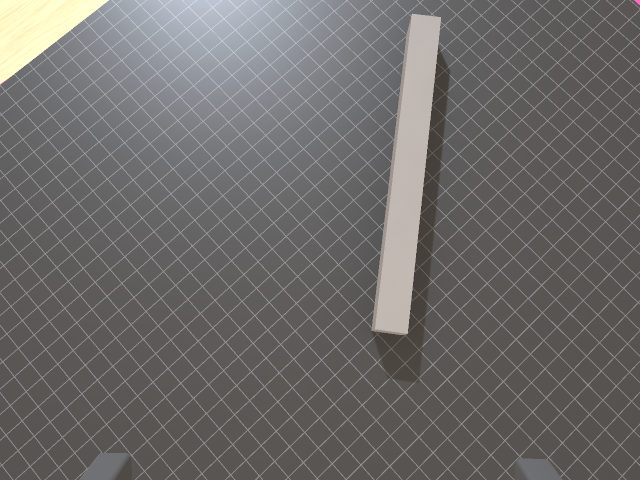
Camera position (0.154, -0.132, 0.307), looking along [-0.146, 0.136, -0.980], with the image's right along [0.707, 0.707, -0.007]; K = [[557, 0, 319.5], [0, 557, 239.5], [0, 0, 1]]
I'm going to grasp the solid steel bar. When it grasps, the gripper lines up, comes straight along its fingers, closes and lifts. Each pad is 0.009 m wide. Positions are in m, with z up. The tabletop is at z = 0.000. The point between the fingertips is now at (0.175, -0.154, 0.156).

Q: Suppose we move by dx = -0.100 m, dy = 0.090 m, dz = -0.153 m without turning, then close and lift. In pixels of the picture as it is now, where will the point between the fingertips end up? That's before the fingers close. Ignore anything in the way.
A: (310, 169)

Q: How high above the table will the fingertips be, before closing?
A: 0.002 m

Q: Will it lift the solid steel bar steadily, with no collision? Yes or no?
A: No

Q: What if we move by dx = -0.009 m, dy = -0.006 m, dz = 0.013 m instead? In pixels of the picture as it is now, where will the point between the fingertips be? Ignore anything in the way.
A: (276, 477)
